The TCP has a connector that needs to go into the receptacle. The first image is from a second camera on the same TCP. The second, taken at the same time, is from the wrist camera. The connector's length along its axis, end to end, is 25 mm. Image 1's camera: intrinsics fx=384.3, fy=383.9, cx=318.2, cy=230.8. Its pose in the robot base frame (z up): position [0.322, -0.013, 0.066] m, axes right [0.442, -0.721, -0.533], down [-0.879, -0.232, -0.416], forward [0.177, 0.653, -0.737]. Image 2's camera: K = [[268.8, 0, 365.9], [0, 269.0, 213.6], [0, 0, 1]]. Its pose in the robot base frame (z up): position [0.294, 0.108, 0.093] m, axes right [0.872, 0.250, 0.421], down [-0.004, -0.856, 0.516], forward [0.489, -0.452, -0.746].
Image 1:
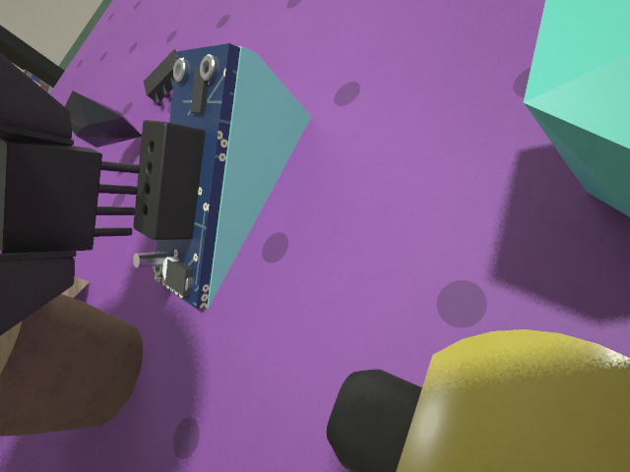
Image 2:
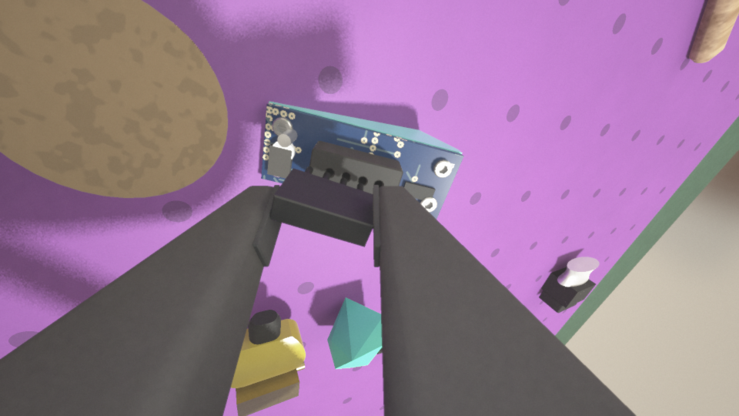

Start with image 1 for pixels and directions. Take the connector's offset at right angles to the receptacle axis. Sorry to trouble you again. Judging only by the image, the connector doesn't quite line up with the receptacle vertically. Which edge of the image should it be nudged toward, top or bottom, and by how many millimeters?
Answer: Top, 5.4 mm
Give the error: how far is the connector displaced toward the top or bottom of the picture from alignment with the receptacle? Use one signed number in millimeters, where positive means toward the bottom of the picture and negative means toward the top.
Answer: +5.4 mm
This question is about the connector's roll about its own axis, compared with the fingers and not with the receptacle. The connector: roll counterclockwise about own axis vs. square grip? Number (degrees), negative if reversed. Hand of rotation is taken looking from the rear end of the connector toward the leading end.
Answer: -19
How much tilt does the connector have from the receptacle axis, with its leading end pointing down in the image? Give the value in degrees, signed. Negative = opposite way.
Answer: -1
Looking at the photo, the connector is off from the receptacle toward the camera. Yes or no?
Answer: No
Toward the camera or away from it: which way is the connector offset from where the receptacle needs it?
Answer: Away
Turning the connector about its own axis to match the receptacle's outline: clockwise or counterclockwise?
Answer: Counterclockwise
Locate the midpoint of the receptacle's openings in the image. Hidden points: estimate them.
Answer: (147, 178)
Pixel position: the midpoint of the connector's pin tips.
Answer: (134, 200)
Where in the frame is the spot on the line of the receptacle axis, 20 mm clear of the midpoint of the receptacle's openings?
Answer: (48, 169)
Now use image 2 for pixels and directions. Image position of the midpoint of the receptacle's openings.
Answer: (354, 179)
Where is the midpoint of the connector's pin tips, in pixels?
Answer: (335, 178)
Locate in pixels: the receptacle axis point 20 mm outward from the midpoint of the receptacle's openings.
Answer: (350, 209)
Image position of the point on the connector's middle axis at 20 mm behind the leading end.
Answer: (324, 212)
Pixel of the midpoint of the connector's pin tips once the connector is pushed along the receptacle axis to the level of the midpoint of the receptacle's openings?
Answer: (336, 174)
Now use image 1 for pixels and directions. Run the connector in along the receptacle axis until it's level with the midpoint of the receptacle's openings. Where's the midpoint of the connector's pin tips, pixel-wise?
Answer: (145, 201)
